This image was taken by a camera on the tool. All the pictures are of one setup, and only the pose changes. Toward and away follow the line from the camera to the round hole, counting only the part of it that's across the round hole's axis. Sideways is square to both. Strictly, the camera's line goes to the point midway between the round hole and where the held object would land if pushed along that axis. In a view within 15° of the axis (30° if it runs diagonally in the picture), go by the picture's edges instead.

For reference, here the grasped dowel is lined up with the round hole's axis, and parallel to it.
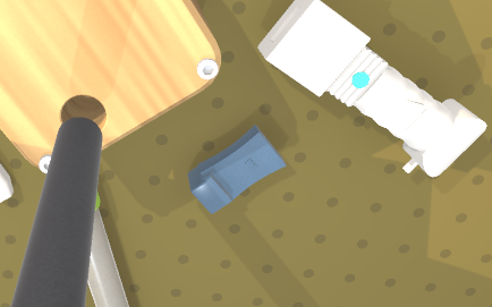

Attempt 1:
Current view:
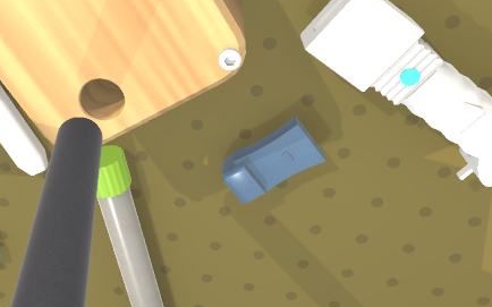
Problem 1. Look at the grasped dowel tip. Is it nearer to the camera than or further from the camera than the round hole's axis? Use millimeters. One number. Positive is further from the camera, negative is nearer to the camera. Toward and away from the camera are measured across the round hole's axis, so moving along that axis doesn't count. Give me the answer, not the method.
5
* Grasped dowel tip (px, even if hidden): (80,135)
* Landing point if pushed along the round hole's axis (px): (90,113)

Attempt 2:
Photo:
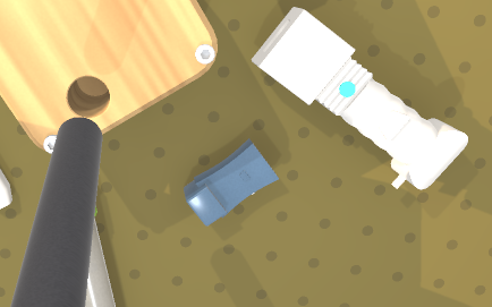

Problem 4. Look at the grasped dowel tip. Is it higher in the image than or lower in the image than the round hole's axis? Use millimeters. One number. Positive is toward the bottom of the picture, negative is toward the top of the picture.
4
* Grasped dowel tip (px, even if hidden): (80,135)
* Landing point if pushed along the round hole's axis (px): (87,112)

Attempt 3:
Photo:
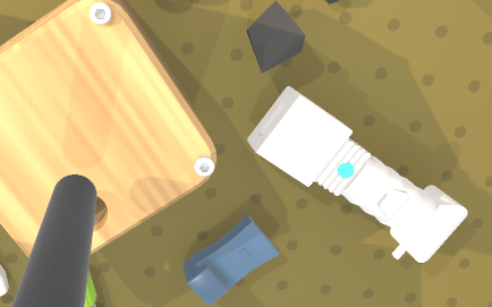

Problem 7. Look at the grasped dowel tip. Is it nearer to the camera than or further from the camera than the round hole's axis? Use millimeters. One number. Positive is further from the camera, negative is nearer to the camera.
-10
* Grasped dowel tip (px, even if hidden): (75,194)
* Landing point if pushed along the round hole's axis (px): (77,179)

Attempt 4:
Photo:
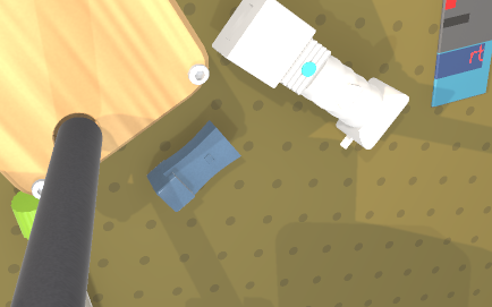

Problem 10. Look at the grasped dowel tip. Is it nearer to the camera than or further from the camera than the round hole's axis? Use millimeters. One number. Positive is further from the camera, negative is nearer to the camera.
-2
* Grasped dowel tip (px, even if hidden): (80,135)
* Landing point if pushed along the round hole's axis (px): (77,128)

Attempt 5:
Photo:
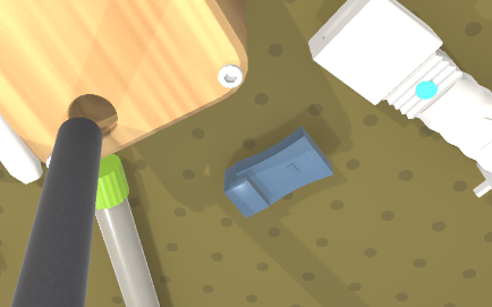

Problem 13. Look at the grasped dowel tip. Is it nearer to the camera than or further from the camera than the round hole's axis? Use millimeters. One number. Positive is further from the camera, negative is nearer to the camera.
6
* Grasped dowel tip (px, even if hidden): (80,135)
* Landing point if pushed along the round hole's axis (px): (81,133)

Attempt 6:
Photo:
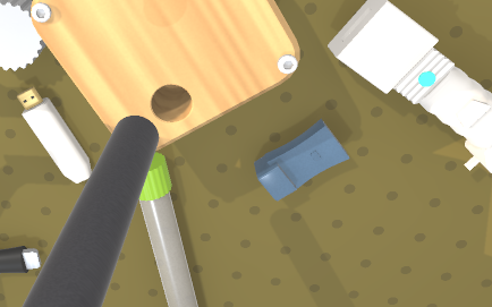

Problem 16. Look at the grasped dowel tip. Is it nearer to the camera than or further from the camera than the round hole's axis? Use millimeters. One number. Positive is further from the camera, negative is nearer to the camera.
-4
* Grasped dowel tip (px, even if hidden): (137,134)
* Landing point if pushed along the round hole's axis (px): (144,88)

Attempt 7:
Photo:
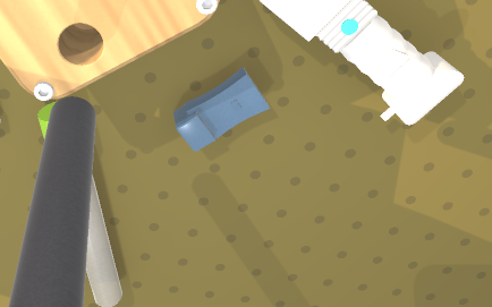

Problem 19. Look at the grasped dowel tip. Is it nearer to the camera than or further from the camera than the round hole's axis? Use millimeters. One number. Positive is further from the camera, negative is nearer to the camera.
10
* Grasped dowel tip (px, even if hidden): (73,114)
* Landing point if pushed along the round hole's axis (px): (78,78)
